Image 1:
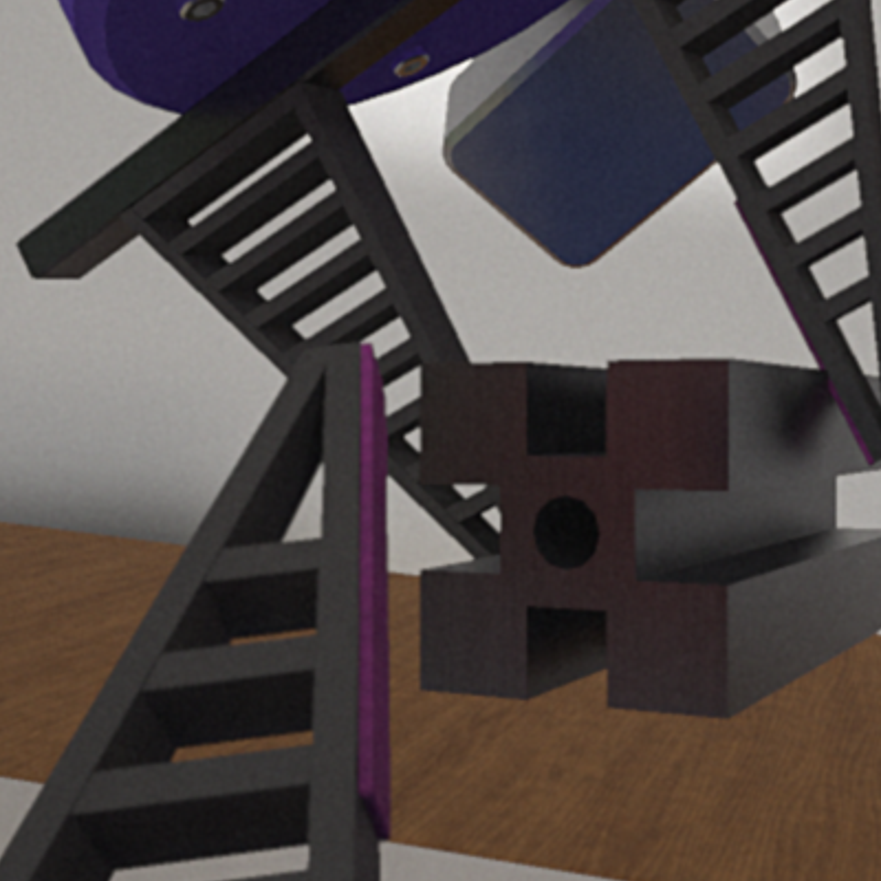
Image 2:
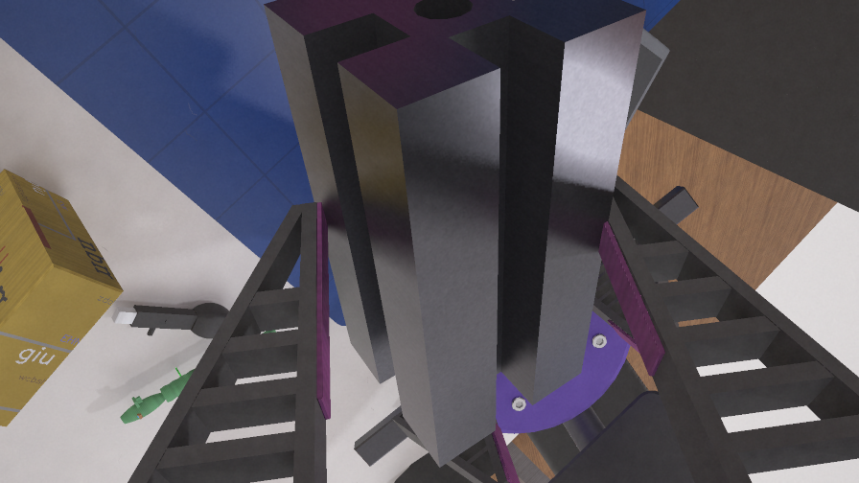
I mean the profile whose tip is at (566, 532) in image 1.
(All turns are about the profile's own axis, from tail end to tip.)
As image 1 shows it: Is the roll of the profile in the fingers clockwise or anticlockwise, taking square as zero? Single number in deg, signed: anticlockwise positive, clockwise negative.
-27
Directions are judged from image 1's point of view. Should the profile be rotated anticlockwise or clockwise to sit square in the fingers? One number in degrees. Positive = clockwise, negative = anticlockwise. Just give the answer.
-27
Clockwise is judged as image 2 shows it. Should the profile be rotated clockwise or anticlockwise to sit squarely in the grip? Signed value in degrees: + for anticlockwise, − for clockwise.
-27
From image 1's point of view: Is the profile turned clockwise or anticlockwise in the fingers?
Clockwise
